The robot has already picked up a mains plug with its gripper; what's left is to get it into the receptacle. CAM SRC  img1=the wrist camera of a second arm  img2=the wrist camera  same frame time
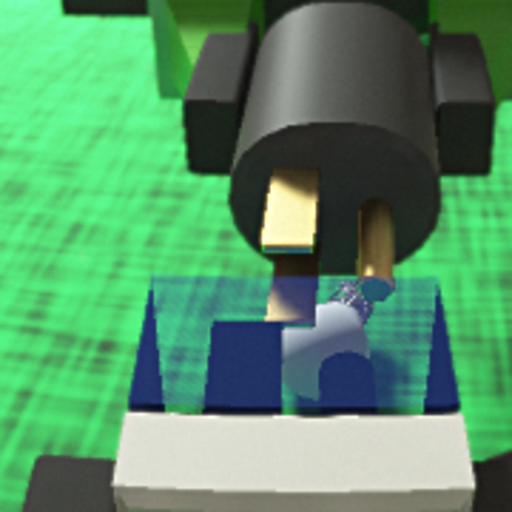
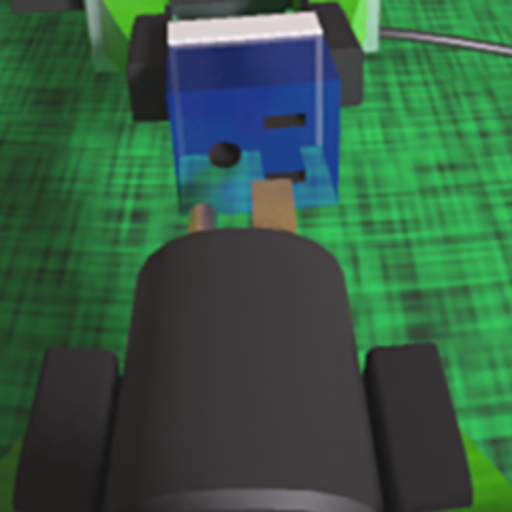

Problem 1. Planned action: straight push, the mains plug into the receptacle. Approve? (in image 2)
Not yet. Tilt the mains plug's rear end 4° right, pivoting on its tip. Shift the mains plug 4 mm right and 1 mm closer to the camera. Then guide it straight in.
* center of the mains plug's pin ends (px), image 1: (329, 290)
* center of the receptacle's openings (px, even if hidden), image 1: (294, 370)
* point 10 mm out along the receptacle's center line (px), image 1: (294, 314)
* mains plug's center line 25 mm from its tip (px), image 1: (335, 182)
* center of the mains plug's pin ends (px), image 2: (239, 212)
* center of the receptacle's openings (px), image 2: (257, 152)
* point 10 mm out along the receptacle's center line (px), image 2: (262, 185)
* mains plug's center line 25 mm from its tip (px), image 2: (241, 322)
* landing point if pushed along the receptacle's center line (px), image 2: (233, 159)
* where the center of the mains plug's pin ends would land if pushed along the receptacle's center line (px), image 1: (332, 376)
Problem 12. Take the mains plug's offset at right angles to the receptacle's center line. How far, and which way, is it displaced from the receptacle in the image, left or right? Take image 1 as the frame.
4 mm right
